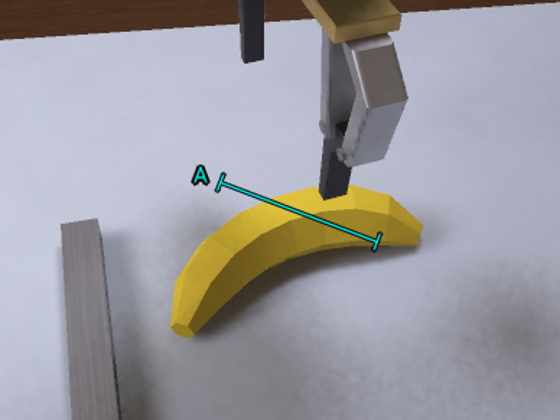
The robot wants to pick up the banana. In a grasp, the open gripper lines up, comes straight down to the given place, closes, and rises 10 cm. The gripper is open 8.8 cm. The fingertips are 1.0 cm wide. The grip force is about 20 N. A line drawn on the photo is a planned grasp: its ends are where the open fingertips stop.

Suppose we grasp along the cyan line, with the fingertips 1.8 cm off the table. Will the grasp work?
No
